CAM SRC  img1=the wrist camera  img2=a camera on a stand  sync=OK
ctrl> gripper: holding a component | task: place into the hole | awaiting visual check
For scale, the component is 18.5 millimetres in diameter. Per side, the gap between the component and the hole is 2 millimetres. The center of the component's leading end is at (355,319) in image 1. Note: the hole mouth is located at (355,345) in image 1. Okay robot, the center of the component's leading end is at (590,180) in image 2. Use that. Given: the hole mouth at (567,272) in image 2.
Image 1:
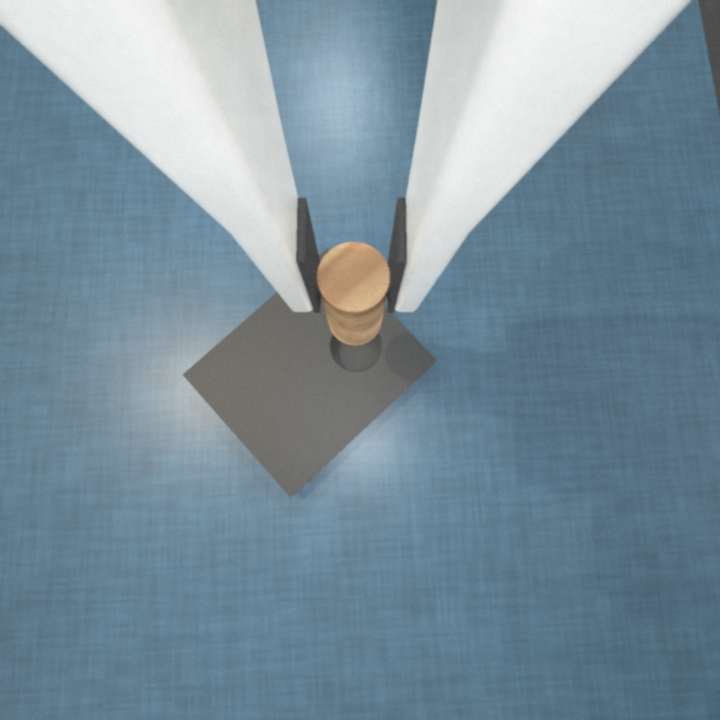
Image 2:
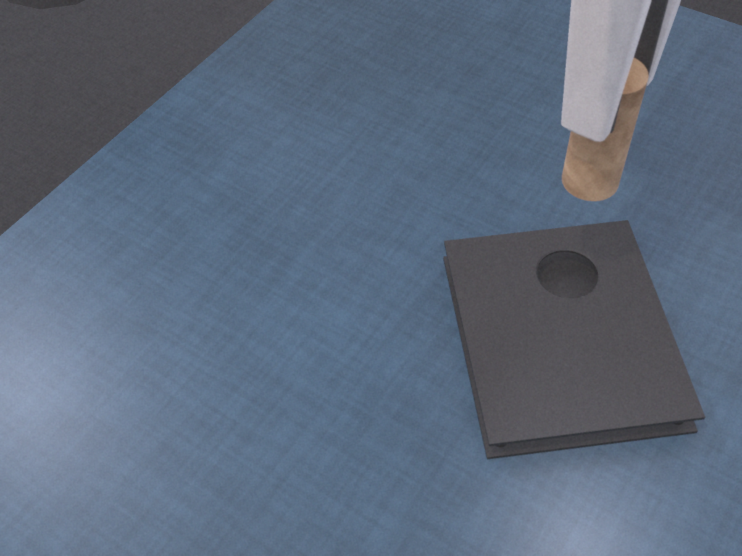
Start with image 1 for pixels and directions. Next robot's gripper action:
It's lined up and straight, so slide it straight in.
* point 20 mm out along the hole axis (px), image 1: (355,336)
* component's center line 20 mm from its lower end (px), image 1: (354,303)
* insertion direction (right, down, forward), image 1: [0.00, 0.16, 0.99]
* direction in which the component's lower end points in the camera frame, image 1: [0.00, 0.16, 0.99]
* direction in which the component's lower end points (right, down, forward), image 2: [0.03, 0.61, 0.80]
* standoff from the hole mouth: 50 mm
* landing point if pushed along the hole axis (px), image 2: (568,272)
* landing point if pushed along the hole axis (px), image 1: (356,346)
